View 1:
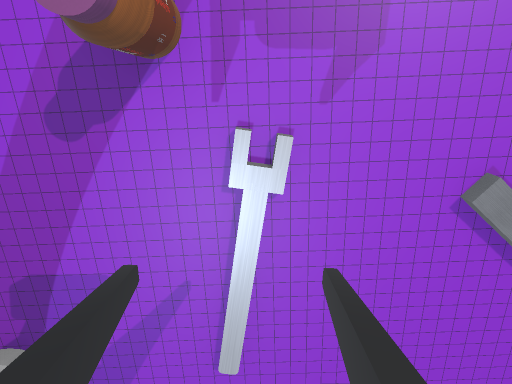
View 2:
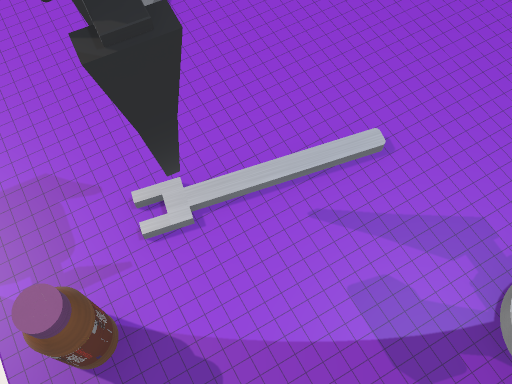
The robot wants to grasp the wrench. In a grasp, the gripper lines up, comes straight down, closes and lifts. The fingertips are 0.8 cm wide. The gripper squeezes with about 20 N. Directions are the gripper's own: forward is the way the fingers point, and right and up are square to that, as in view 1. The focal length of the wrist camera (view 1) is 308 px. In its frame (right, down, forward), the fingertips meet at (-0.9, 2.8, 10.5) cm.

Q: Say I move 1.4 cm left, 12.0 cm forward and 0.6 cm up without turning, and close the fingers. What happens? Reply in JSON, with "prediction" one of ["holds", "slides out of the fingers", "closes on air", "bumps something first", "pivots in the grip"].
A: {"prediction": "bumps something first"}

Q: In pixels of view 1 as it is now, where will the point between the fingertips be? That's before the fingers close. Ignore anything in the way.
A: (222, 169)

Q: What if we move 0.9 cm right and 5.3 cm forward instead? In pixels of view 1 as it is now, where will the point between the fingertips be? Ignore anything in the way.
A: (256, 214)

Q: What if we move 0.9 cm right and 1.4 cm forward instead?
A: (258, 254)

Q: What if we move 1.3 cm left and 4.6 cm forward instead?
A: (210, 219)
